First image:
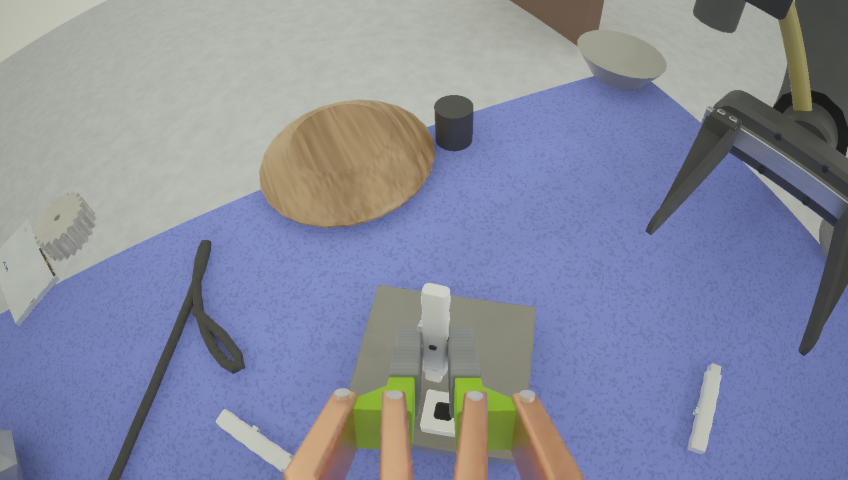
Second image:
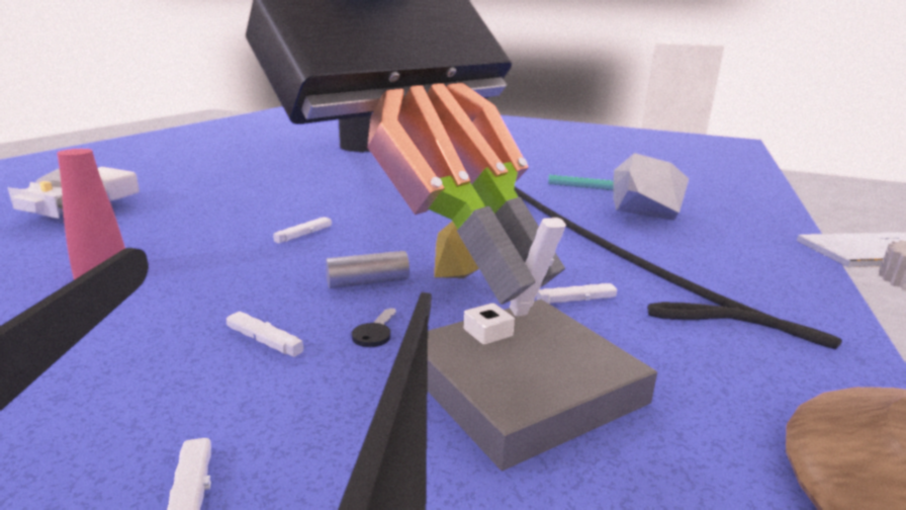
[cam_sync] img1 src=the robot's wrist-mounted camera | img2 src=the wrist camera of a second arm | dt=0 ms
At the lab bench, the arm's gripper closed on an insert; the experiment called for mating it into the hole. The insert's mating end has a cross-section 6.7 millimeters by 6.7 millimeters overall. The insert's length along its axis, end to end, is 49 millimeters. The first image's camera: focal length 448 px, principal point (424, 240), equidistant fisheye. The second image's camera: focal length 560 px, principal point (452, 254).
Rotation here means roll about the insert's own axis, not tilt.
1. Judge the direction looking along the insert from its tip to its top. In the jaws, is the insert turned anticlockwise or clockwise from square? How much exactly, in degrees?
17.4 deg anticlockwise

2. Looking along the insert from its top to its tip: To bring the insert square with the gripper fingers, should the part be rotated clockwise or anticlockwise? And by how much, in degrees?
17.4 deg anticlockwise

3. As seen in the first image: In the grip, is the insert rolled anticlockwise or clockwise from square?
clockwise

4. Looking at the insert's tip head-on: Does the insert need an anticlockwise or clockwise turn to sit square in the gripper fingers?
clockwise
